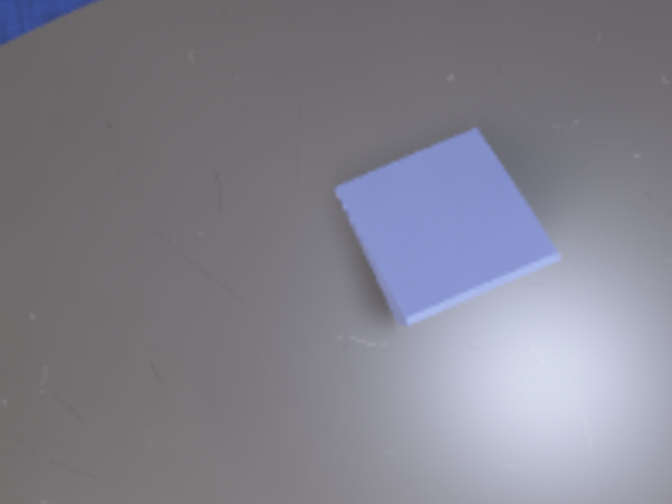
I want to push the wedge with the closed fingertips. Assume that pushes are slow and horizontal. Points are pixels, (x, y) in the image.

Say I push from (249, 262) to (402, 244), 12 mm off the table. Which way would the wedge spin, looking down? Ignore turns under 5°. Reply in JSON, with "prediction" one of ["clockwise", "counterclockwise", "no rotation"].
{"prediction": "no rotation"}

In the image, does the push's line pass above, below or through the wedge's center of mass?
Through it

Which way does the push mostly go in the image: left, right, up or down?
right
